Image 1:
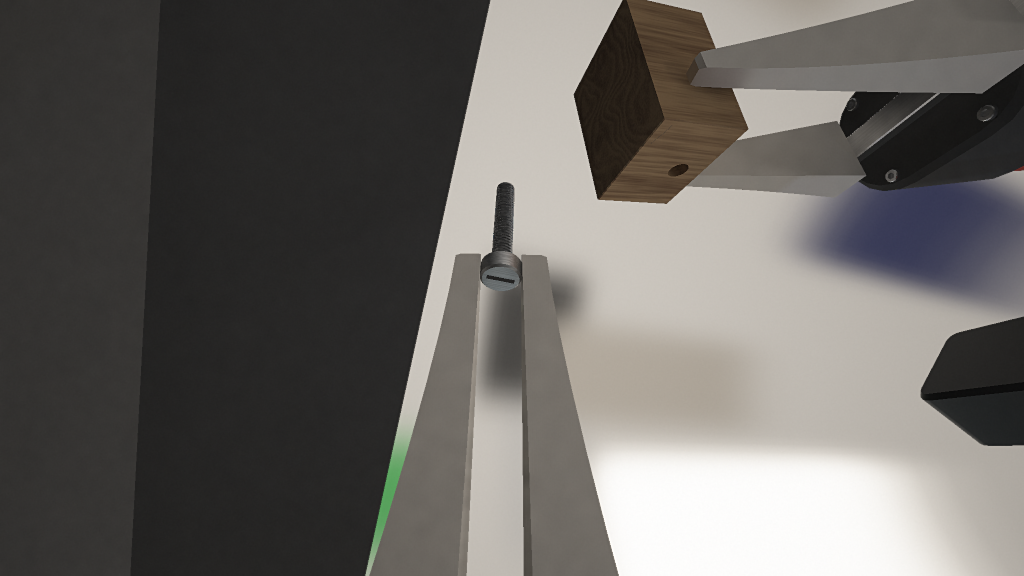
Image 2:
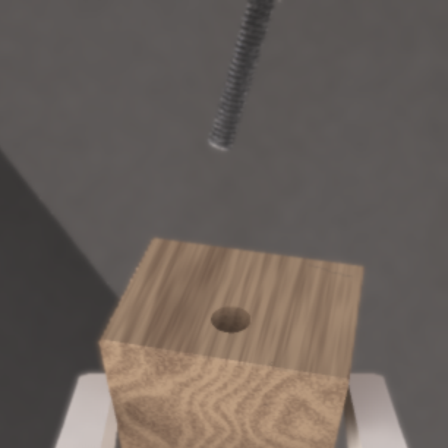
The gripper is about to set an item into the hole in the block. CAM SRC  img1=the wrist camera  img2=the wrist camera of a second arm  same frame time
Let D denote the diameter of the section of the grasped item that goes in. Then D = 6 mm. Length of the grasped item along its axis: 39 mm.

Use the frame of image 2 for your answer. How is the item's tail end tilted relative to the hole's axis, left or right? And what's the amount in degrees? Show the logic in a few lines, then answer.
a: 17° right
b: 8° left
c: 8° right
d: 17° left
Leading end at (219, 145)
20 mm back along its center line: (247, 49)
If it were straight, that would be at (219, 48)
The difference has a component of 28.6 px right
At about 4.85 px/mm, that's 28.6 / 4.85 = 5.9 mm
Its tail end leans asin(5.9 / 20) = 17° that way, so its leading end points left
Answer: a
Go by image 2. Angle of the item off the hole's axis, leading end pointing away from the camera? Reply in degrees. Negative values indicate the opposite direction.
-10
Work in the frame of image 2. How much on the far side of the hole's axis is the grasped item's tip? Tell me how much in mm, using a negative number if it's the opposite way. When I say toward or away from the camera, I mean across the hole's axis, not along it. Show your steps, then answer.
Image 2: leading end at (219, 145), hole at (230, 319)
Image 1: leading end at (505, 188), hole at (678, 170)
Let g be the gap along the axis, d the offset away from image 2's camera, and s the offset to the right in image 2
s ≈ -2.1 mm
In image 2 it looks 39.1 mm out along the axis: 0.76 g + 0.65 d + 0.01 s = 39.1
In image 1 it looks -14.3 mm out along the axis: 0.86 g - 0.27 d - 0.43 s = -14.3
Solving: g = 0.9 mm, d = 59.1 mm
Answer: 59.1
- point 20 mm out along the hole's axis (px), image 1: (694, 222)
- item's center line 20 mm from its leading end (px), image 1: (503, 231)
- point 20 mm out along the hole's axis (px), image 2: (232, 212)
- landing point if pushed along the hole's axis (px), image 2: (219, 150)
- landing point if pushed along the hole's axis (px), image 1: (505, 186)
